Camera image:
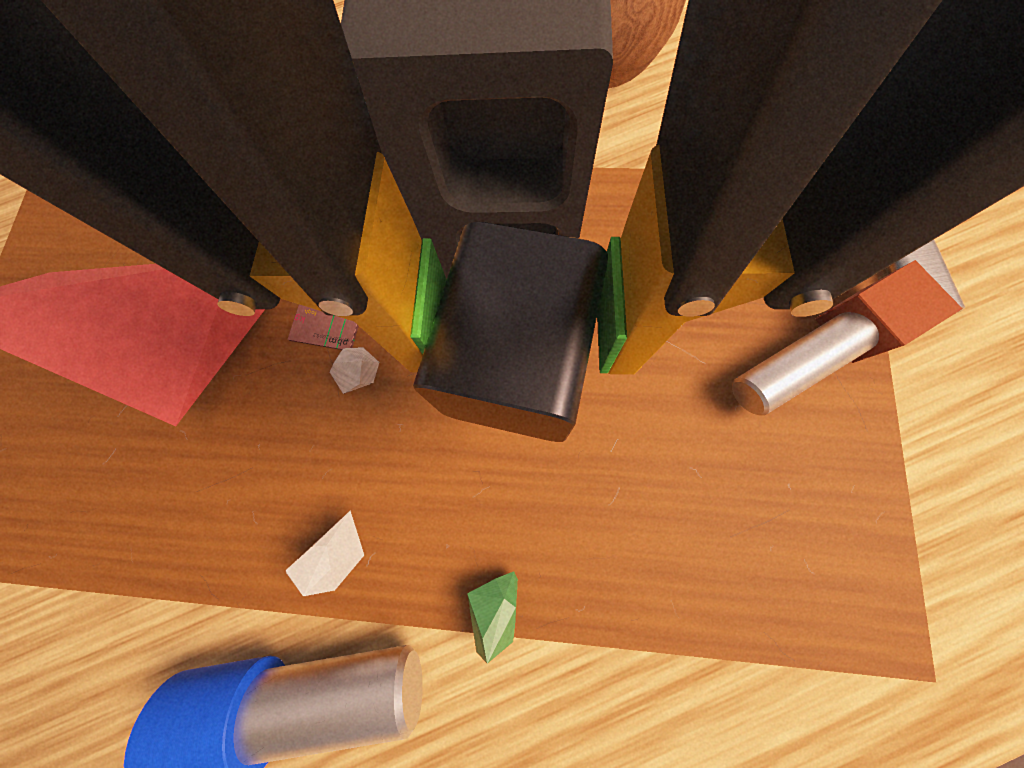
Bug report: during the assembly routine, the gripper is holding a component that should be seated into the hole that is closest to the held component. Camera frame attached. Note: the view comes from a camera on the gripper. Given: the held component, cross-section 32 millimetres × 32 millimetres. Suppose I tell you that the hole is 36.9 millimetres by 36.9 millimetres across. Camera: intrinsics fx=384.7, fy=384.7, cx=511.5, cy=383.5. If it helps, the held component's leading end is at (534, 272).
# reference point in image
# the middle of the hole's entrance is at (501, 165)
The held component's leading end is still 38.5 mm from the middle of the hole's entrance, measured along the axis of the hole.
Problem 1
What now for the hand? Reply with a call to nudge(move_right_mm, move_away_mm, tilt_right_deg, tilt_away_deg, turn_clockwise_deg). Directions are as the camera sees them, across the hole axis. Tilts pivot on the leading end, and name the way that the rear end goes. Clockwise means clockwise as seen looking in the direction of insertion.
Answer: nudge(-9.3, 8.9, 12, 2, 0)
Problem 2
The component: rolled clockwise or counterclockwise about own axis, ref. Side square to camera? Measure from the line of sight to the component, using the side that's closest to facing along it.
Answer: counterclockwise
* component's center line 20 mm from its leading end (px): (515, 348)
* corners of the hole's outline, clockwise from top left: (419, 108), (572, 103), (561, 207), (451, 209)
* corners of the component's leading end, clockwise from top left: (461, 218), (610, 243), (588, 313), (480, 292)
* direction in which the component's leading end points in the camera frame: [0.23, -0.94, 0.26]
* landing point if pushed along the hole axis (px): (536, 140)
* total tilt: 12 degrees
